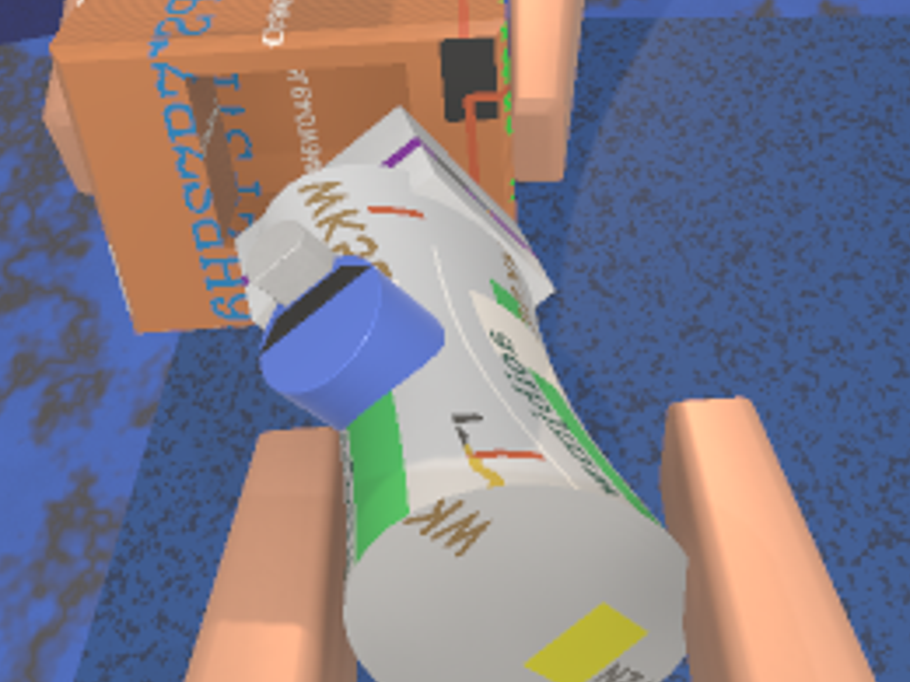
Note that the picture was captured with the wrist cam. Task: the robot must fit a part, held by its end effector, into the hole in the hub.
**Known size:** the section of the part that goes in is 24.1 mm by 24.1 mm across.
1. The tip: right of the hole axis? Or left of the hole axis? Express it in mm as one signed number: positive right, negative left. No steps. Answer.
9.4
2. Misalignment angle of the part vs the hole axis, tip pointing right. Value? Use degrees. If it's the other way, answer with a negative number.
-17
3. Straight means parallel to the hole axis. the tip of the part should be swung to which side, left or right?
right
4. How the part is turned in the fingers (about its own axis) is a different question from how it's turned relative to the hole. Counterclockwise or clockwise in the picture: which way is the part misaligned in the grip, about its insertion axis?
counterclockwise
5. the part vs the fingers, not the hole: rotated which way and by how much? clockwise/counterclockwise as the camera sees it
counterclockwise, 32°
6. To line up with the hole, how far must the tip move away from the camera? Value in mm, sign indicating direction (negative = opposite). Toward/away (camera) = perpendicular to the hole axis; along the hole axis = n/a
-0.8
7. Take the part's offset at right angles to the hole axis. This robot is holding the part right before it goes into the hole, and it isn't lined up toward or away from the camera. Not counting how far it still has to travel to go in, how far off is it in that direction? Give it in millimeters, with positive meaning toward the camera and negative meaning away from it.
-0.8 mm
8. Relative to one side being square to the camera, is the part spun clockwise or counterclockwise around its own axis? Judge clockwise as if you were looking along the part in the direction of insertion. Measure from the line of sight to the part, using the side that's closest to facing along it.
counterclockwise
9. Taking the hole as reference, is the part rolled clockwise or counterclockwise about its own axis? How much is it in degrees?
counterclockwise, 32 degrees
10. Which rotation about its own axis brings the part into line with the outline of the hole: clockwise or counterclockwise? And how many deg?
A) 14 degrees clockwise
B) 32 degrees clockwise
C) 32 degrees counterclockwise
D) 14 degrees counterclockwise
B
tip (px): (379, 224)
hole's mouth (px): (310, 160)
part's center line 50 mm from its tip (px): (527, 588)
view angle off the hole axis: 36 degrees
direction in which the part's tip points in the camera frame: [-0.35, -0.48, 0.80]
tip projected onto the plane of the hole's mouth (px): (384, 174)
